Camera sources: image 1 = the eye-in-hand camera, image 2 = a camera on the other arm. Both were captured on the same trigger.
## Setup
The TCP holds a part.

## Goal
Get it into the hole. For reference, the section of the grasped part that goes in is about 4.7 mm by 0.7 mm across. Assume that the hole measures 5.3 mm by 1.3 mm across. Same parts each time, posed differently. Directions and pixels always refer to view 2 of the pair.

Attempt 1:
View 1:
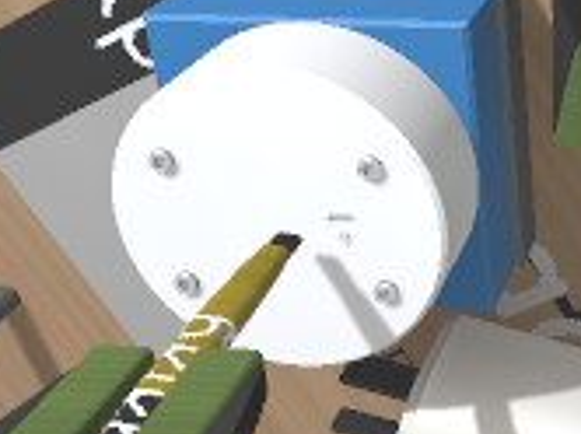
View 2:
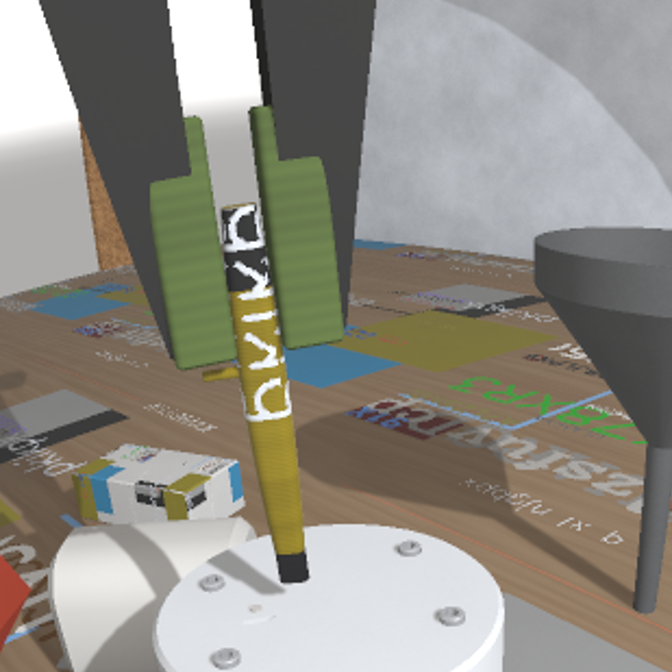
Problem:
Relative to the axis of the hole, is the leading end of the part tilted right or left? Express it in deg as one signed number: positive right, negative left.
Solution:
2

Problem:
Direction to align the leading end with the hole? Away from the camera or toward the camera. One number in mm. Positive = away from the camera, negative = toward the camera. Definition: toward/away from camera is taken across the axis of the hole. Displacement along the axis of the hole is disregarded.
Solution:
-1

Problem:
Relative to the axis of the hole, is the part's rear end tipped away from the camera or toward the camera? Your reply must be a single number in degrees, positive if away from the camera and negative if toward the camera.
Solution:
-3
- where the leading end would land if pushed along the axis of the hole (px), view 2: [298, 612]

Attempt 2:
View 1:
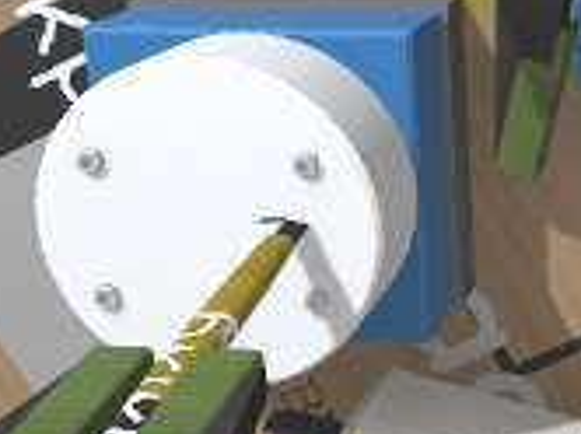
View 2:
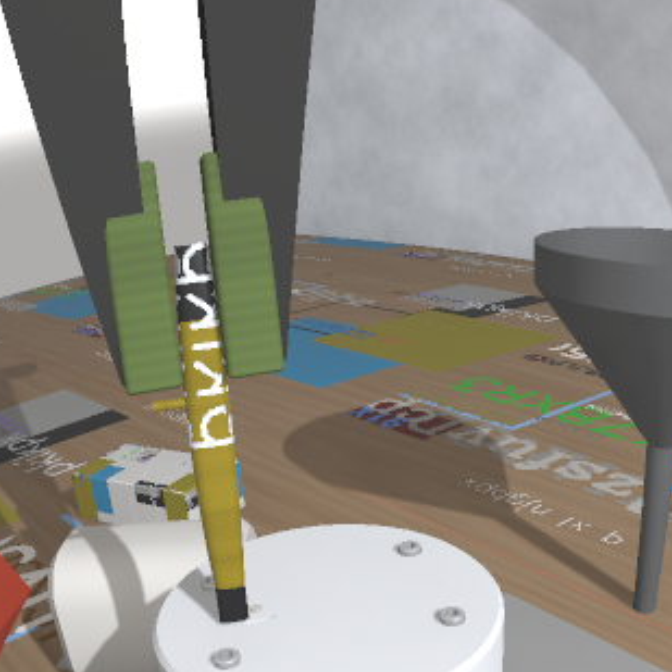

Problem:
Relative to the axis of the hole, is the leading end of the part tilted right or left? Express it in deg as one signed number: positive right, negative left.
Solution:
-1

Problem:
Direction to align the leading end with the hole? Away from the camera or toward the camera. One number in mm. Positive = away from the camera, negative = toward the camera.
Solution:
0

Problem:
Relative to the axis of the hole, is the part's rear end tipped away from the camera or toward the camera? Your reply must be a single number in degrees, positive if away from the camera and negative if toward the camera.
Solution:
10
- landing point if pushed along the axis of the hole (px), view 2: [235, 624]

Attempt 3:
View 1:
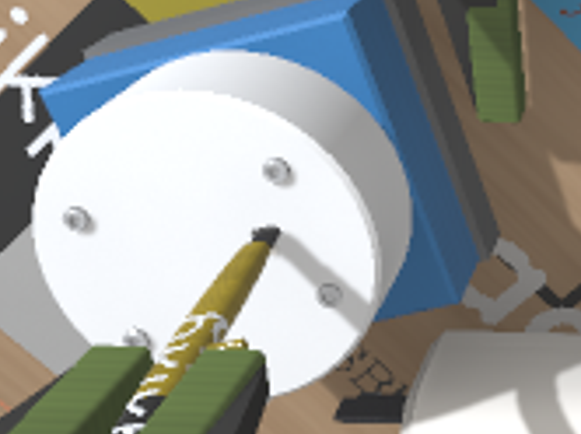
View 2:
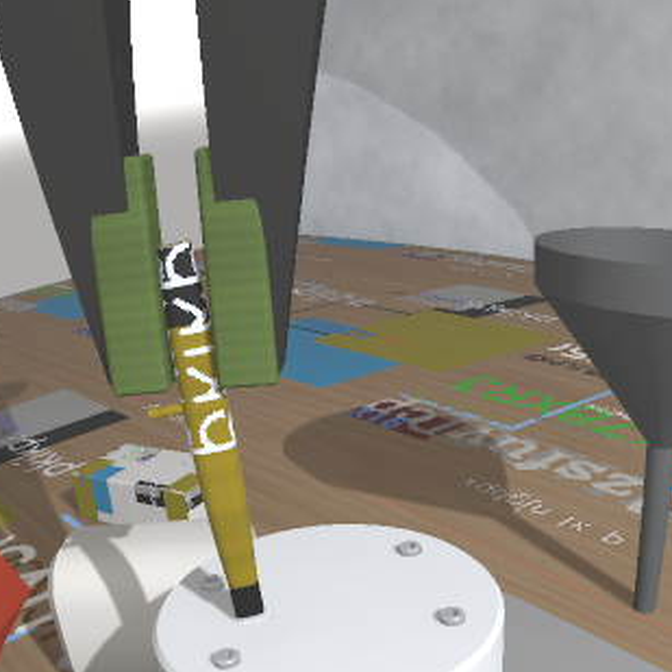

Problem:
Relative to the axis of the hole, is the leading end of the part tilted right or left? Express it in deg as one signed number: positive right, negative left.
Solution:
3

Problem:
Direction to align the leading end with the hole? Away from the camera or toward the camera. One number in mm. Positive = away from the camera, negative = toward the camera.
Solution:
0

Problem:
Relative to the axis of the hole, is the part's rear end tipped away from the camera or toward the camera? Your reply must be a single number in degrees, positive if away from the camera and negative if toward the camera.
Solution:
1
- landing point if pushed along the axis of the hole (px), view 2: [251, 622]
